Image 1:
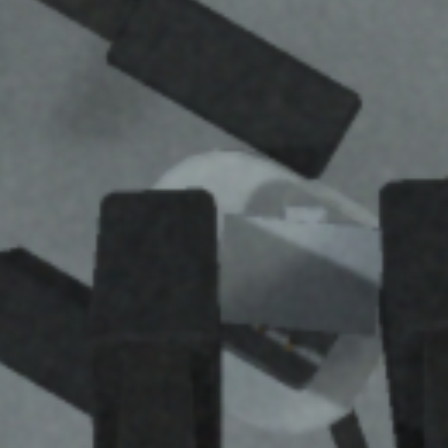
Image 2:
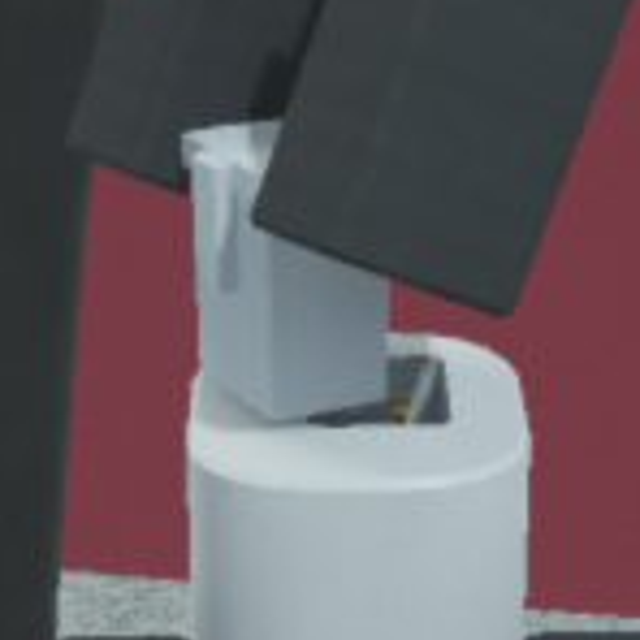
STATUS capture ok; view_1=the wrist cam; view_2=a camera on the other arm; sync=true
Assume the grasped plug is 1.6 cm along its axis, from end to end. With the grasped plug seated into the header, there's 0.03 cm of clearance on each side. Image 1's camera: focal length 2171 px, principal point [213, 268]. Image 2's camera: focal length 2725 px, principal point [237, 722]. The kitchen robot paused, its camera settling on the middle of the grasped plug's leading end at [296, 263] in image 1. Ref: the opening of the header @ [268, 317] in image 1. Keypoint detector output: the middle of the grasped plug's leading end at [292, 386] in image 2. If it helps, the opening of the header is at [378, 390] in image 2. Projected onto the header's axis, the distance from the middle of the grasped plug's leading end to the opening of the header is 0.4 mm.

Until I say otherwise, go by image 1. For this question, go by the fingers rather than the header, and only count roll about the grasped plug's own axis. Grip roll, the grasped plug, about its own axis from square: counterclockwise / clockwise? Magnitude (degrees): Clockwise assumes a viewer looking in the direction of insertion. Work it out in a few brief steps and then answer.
Across its leading end, its midline runs from [231, 257] to [362, 269]
Square in the fingers, that would run from [230, 266] to [362, 260]
So it's rolled about 8° clockwise
=> 8° clockwise

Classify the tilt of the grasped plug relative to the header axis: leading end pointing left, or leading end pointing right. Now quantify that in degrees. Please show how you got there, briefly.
Leading end at [296, 263]
10 mm back along its center line: [298, 270]
If it were straight, that would be at [293, 269]
The difference has a component of 5.3 px right
At about 11.6 px/mm, that's 5.3 / 11.6 = 0.5 mm
Its tail end leans asin(0.5 / 10) = 3° that way, so its leading end points left
=> 3° left

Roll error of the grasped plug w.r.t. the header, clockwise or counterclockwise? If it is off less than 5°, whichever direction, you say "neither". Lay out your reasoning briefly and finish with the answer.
Across its leading end, its midline runs from [231, 257] to [362, 269]
Matched to the header, that would run from [239, 230] to [353, 296]
So it's rolled about 25° counterclockwise
=> counterclockwise

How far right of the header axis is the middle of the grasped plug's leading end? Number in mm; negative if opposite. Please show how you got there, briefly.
Leading end at [296, 263], header at [268, 317]
Gap along the axis ≈ 0.4 mm
Pushed straight in, it lands at [296, 263]
Its miss has a component of 28.2 px right
Scale that way ≈ 10.97 px/mm
Offset = 28.2 / 10.97 = 2.6 mm
=> 2.6

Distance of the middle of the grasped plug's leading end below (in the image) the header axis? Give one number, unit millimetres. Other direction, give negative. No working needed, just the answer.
-5.0

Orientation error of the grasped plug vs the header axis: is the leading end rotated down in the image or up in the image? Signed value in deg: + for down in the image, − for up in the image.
-1
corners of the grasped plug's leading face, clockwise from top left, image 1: [235, 210], [367, 223], [358, 316], [226, 303]
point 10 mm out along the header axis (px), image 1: [263, 326]
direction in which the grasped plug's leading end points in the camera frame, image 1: [0.02, -0.07, 1.00]
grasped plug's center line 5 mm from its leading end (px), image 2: [290, 312]
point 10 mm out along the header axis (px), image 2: [378, 242]
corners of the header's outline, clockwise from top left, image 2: [307, 356], [443, 355], [453, 425], [308, 427]
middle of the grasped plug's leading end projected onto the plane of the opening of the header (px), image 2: [292, 392]
